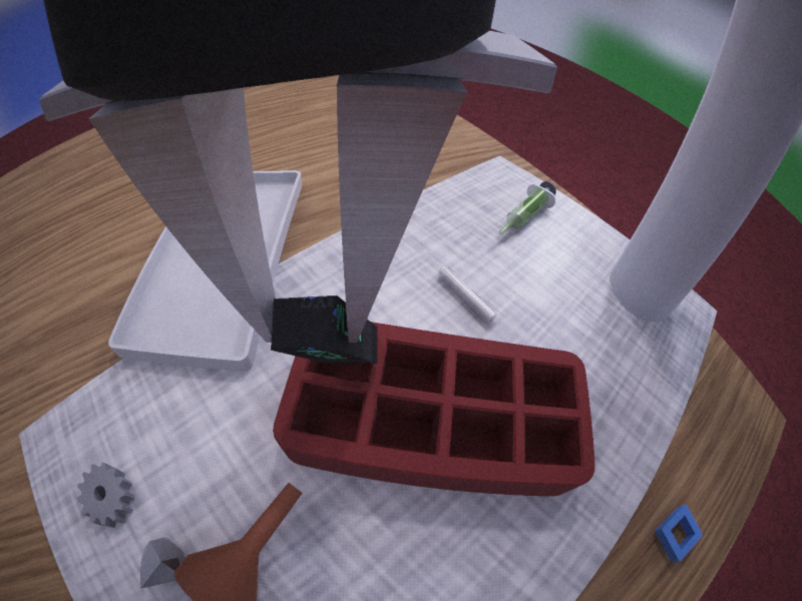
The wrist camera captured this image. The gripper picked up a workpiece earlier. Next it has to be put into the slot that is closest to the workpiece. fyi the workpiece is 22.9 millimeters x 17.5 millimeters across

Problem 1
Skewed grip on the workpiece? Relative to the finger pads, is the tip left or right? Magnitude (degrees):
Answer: 14.5° right

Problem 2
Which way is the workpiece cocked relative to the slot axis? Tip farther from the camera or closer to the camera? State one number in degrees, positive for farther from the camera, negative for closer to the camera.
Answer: 23.7

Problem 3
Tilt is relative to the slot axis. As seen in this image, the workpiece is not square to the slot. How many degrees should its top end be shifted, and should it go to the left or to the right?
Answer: 16.0 degrees, to the right

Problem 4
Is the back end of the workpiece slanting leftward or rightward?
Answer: It slants leftward.

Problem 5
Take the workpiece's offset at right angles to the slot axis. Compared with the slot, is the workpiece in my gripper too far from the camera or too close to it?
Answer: It's too far from the camera.

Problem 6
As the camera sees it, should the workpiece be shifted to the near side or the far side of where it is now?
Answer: the near side

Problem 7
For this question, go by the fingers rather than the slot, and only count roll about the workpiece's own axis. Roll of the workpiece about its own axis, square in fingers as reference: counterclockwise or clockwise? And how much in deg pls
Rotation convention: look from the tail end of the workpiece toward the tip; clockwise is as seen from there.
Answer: 1.2° clockwise

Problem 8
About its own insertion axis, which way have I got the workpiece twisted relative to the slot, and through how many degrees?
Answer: Counterclockwise, through 7.5 degrees.
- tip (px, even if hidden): (354, 345)
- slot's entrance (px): (341, 354)
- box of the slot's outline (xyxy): [306, 329, 375, 381]
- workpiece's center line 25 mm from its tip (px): (338, 338)
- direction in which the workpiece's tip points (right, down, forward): [0.15, 0.23, 0.96]
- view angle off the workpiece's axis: 16.9°
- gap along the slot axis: 5.8 mm
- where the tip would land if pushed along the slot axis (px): (354, 351)
